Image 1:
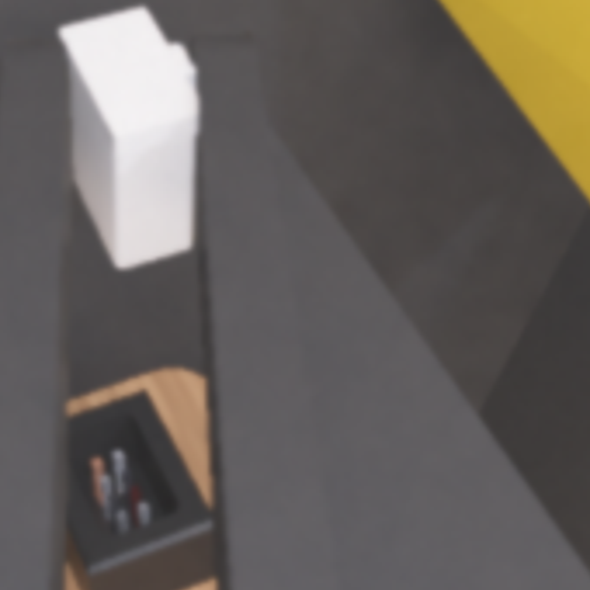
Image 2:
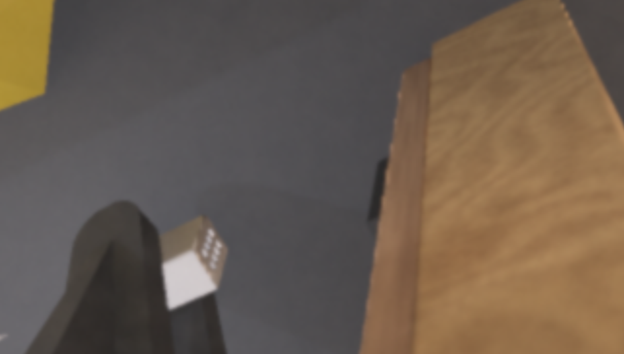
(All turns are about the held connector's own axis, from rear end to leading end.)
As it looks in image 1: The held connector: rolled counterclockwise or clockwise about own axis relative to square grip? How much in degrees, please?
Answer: Counterclockwise, 20°
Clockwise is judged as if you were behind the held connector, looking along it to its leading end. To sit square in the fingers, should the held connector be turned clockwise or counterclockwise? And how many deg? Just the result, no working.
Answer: Clockwise, 20°
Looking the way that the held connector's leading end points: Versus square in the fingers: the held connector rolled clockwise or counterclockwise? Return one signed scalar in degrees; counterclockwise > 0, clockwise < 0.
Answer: 20
